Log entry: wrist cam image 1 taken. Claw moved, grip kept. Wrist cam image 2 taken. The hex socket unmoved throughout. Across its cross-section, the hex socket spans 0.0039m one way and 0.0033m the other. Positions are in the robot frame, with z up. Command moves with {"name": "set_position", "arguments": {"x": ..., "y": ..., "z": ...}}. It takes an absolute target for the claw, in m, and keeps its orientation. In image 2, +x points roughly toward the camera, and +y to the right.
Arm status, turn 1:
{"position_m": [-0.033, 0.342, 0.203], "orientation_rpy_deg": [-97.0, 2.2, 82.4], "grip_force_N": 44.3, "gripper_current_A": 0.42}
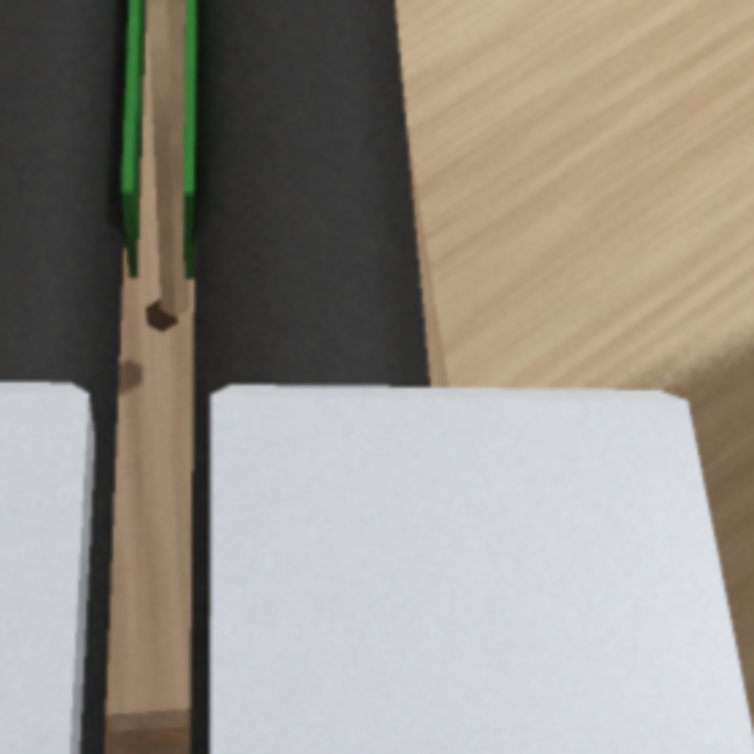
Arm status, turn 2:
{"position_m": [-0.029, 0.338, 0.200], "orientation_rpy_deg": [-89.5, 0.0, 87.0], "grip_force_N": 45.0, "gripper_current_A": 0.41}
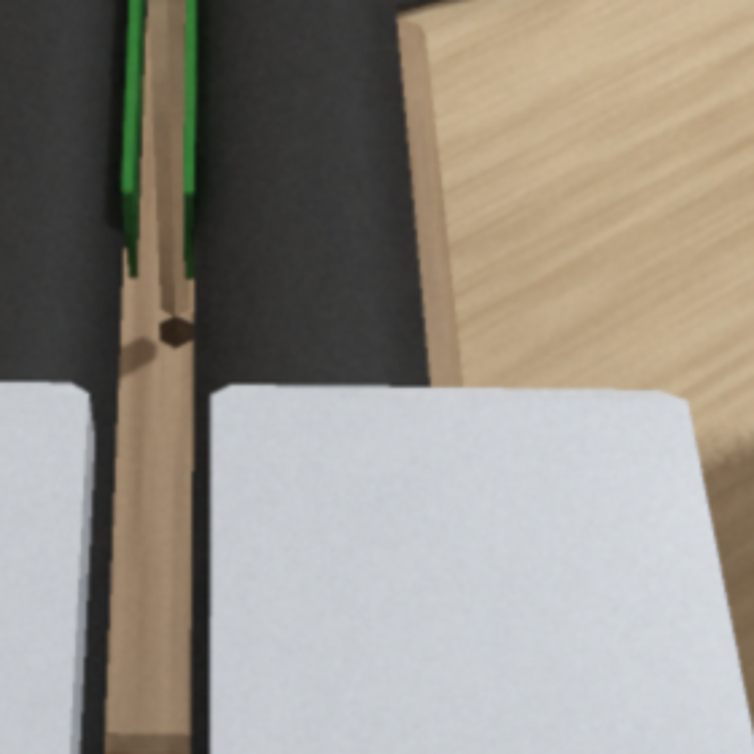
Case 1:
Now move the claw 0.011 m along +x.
{"name": "set_position", "arguments": {"x": -0.018, "y": 0.338, "z": 0.200}}

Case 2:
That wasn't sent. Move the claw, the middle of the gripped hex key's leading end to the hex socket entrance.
{"name": "set_position", "arguments": {"x": -0.029, "y": 0.338, "z": 0.194}}
